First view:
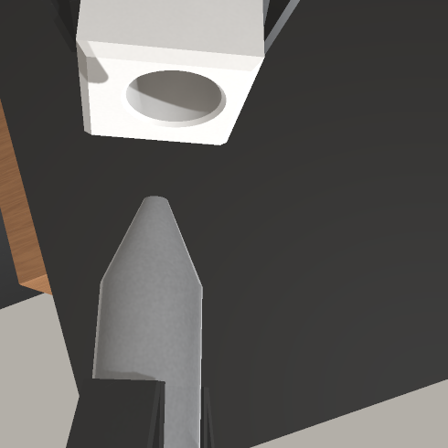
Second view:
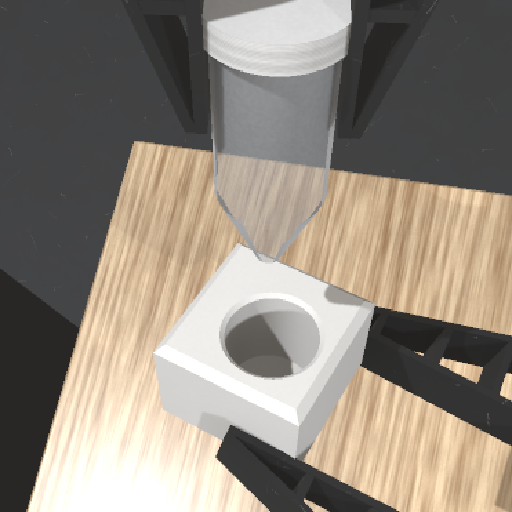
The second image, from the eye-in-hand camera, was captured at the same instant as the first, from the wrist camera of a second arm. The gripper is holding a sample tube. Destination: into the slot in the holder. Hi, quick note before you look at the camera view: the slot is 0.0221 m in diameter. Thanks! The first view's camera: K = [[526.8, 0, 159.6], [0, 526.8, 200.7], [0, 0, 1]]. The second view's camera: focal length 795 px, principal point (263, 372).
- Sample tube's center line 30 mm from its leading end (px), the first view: (148, 340)

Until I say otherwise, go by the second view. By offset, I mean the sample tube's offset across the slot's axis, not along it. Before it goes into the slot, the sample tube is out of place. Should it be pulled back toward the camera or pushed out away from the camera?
Pulled back

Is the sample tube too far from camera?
Yes
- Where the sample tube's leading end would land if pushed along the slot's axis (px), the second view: (265, 319)
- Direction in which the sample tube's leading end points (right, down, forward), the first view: [0.04, -0.93, 0.36]
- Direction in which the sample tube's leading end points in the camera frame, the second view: [-0.02, 0.53, 0.85]
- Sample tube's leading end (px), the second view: (268, 253)
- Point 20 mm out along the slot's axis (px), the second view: (275, 279)
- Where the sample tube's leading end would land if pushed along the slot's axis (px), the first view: (160, 108)
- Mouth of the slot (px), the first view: (173, 101)
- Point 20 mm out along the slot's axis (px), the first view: (170, 181)
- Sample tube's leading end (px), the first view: (155, 200)
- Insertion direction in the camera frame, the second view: [-0.02, 0.53, 0.85]
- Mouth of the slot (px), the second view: (272, 334)
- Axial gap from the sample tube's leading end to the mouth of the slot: 23.4 mm

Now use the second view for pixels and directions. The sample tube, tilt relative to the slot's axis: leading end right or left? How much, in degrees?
Right, 0.2°
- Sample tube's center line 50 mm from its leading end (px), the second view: (276, 38)

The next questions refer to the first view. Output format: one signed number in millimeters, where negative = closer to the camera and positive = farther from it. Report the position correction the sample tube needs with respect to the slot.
-3.1
